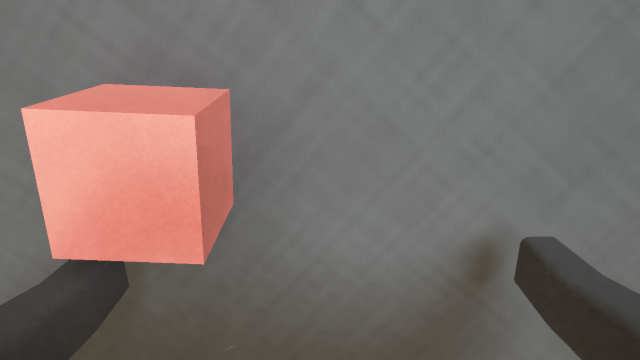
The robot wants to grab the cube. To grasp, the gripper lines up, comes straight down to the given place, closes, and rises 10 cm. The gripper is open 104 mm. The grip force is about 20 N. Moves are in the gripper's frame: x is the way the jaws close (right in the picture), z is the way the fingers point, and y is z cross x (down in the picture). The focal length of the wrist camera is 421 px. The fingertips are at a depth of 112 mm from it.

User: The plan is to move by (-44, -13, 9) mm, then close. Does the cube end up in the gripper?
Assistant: Yes
